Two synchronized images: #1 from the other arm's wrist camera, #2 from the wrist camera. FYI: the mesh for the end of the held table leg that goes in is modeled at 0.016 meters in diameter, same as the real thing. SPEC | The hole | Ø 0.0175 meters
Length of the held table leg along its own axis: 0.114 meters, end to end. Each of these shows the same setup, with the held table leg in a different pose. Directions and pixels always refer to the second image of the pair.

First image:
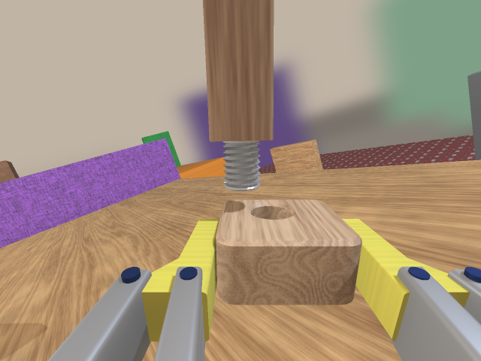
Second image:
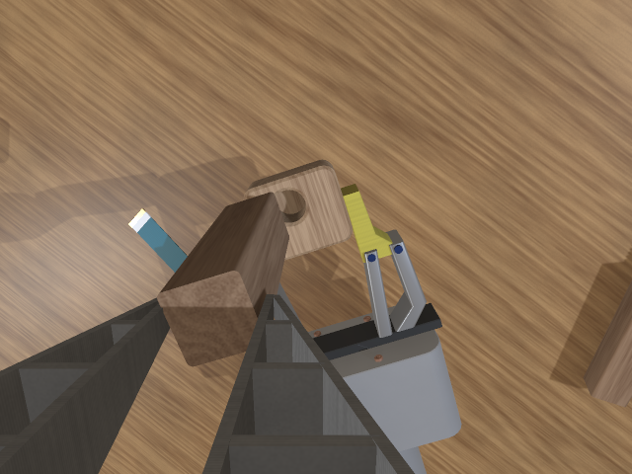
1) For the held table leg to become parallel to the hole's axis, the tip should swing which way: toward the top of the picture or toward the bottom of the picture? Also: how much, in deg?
0°
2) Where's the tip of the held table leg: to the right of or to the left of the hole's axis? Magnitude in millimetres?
left, 12.9 mm
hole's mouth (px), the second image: [289, 207]
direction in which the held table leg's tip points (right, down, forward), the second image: [0.00, -0.29, 0.96]

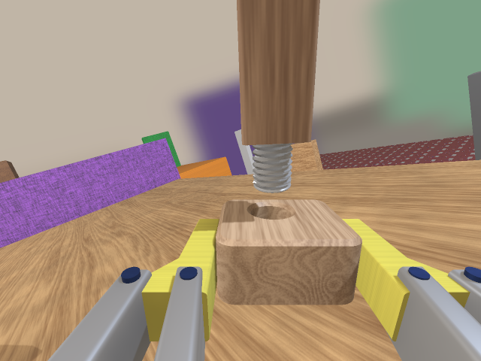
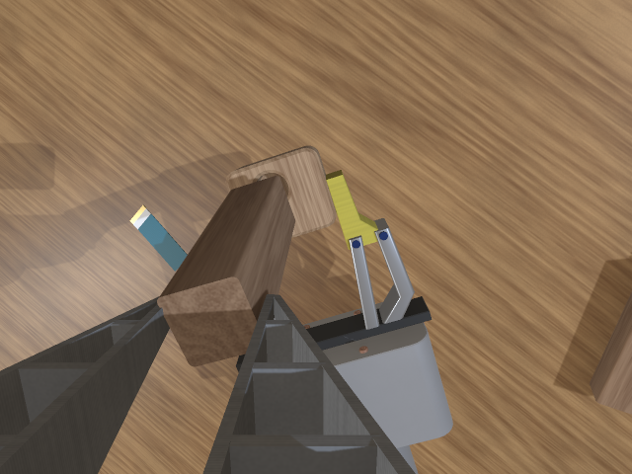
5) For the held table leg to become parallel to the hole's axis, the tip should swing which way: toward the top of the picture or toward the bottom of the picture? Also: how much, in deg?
down, 8°
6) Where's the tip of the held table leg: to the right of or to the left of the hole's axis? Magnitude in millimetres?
0.0 mm
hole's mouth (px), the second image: [271, 190]
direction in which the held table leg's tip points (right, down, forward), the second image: [0.03, -0.38, 0.92]

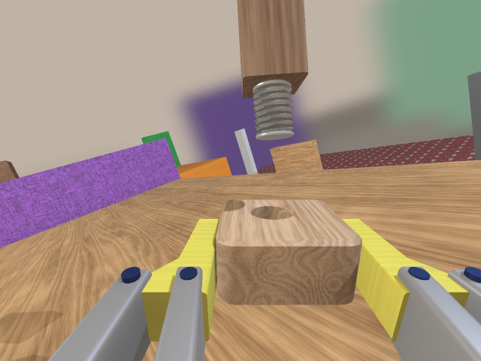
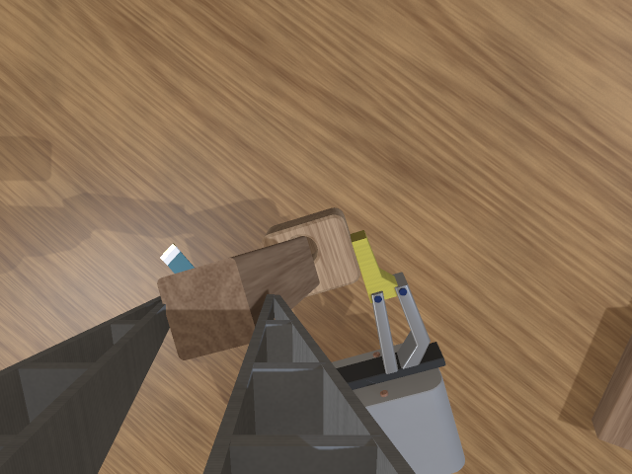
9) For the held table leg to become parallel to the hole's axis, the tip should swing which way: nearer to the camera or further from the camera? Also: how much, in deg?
nearer, 9°
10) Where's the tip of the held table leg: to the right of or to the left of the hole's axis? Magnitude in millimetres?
left, 0.8 mm
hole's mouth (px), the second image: [302, 251]
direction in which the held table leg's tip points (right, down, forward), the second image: [0.17, -0.05, 0.98]

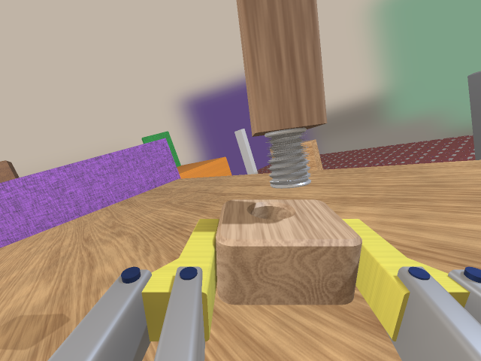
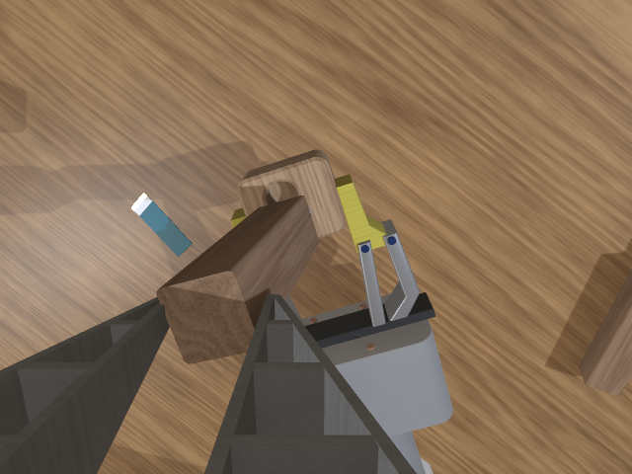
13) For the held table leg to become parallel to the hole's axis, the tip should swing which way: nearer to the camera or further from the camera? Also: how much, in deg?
nearer, 2°
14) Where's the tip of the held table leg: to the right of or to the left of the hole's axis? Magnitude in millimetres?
right, 8.9 mm
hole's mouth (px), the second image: [282, 198]
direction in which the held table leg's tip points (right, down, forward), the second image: [0.16, -0.28, 0.95]

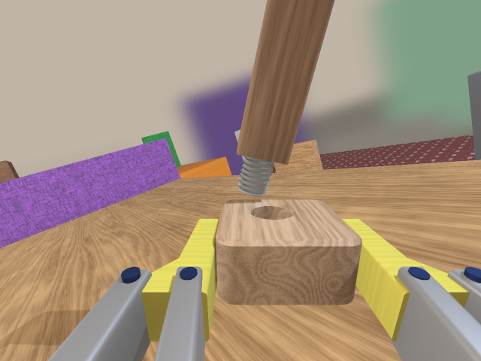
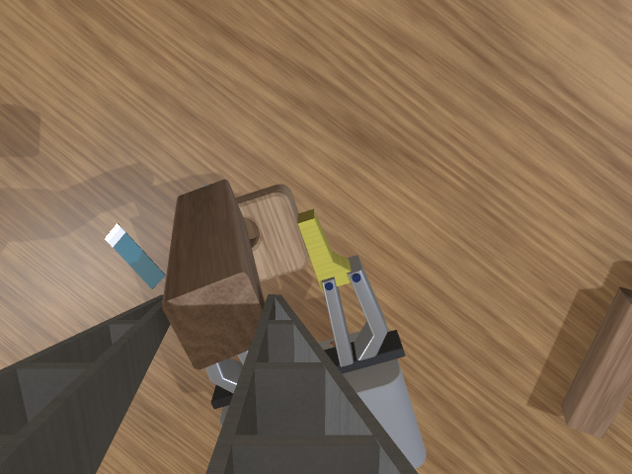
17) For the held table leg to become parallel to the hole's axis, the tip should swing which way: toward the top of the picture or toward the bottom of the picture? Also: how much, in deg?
down, 4°
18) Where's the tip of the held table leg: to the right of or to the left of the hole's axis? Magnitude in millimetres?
left, 13.6 mm
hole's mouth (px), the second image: [241, 234]
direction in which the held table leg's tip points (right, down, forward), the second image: [-0.23, -0.35, 0.91]

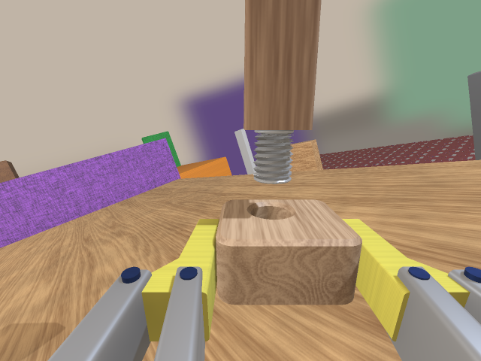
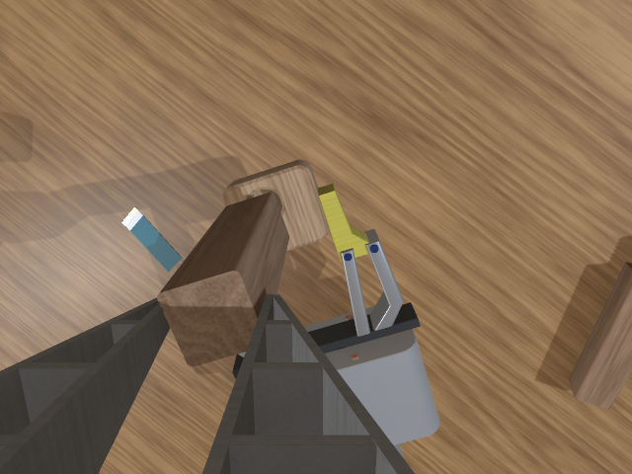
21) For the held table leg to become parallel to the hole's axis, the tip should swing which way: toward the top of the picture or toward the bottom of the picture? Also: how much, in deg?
0°
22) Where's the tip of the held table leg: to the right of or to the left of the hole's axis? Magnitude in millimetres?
0.0 mm
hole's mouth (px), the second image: [265, 206]
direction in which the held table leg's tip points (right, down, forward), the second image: [0.00, -0.29, 0.96]
